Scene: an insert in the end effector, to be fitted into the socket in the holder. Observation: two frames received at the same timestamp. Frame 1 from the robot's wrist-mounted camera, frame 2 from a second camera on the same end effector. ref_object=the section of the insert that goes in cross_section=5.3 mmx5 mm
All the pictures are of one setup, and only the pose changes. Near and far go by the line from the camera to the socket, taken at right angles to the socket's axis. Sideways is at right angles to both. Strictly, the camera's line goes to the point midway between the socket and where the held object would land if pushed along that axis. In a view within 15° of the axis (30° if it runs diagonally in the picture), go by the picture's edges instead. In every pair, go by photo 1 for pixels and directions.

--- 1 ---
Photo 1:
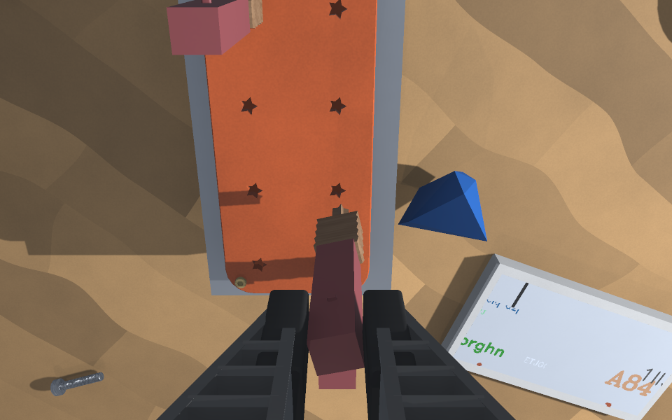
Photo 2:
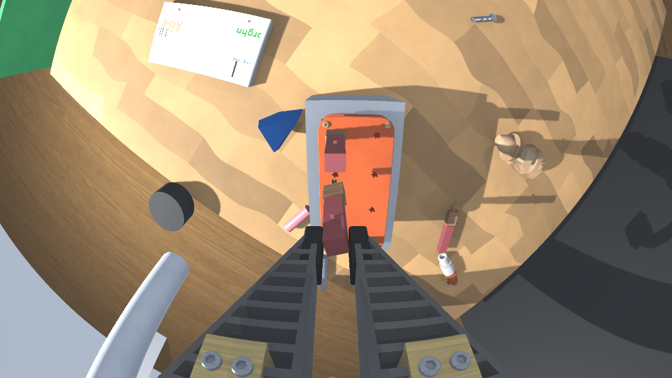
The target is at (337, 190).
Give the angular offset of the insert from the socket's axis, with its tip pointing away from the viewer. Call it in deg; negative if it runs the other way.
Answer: 0
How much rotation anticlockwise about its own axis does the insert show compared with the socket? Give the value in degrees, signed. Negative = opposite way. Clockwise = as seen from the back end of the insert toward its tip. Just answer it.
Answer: 13
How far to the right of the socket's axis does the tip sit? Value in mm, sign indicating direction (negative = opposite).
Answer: 1
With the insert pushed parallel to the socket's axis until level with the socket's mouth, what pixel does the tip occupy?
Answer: (340, 192)
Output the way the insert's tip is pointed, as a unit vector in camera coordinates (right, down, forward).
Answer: [0.02, -0.42, 0.91]

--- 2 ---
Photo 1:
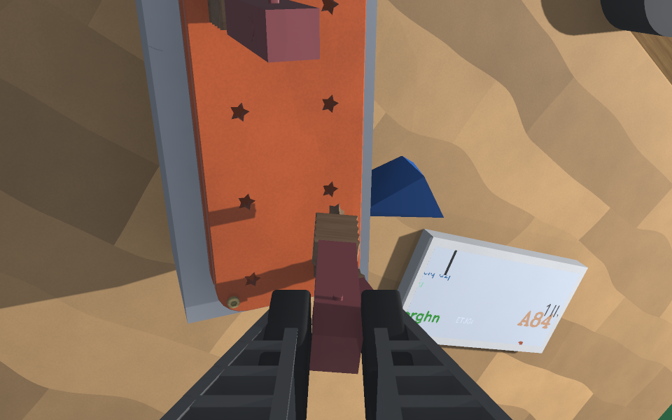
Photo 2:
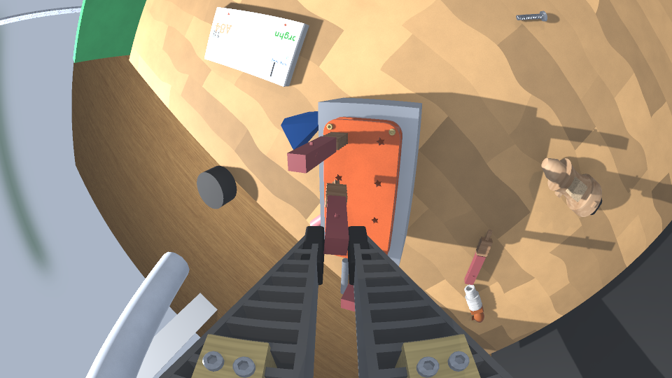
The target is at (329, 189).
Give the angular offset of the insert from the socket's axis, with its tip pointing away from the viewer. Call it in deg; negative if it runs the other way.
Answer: 14
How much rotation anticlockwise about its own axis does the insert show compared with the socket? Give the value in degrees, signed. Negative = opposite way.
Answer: -5
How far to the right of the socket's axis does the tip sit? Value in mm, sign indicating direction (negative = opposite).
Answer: -3
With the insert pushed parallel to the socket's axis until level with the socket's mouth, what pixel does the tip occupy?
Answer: (322, 195)
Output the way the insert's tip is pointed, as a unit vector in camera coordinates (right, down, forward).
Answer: [0.00, -0.42, 0.91]

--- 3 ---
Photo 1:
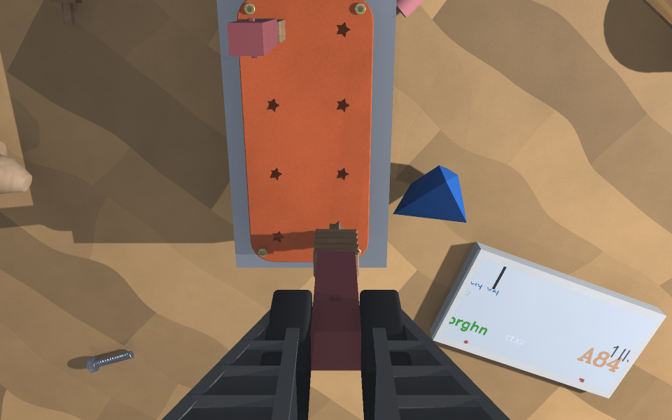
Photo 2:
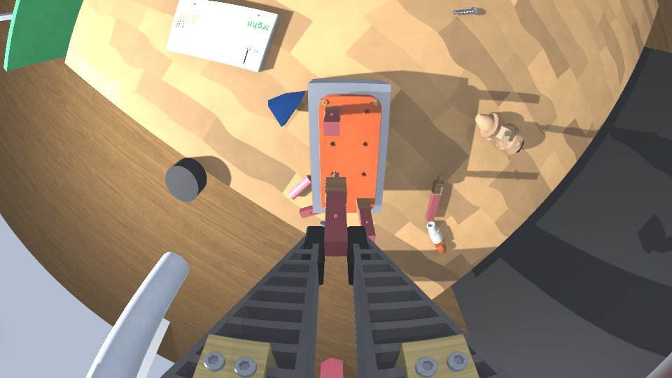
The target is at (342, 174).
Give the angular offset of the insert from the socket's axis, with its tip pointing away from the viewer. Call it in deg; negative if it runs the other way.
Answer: 2
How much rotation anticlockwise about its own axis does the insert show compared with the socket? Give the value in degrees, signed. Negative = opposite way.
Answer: 0
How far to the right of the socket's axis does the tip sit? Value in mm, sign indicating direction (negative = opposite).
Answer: -3
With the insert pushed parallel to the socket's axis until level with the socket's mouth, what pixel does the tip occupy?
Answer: (336, 172)
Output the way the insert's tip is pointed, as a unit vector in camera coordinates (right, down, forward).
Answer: [0.00, -0.32, 0.95]

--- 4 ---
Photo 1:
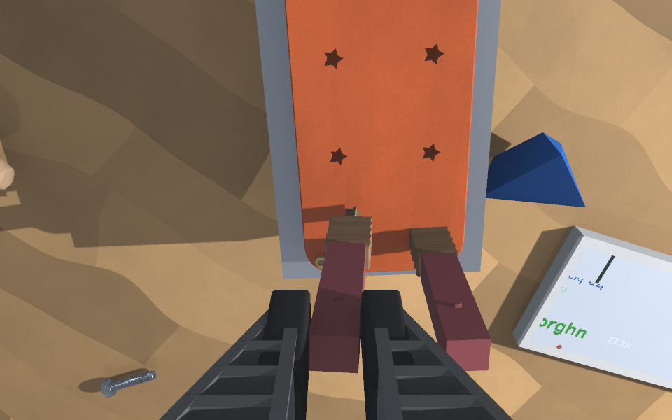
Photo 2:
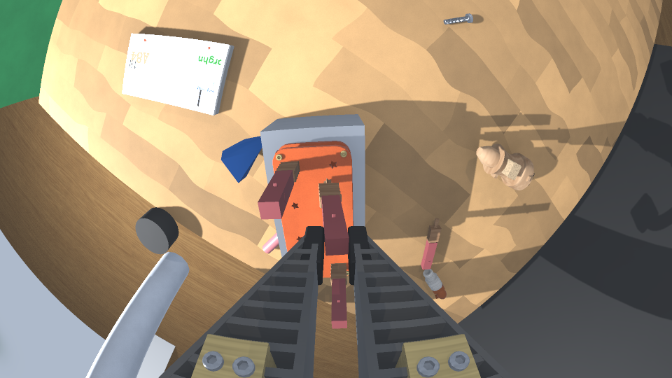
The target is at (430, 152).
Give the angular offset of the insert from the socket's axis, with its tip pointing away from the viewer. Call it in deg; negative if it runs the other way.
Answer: 2
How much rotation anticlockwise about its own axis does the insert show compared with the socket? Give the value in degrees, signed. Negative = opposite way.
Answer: -2
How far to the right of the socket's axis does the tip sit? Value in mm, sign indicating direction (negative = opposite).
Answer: -29
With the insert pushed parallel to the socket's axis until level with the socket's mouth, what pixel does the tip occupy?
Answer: (353, 210)
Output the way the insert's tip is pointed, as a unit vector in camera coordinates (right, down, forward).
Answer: [0.09, -0.41, 0.91]
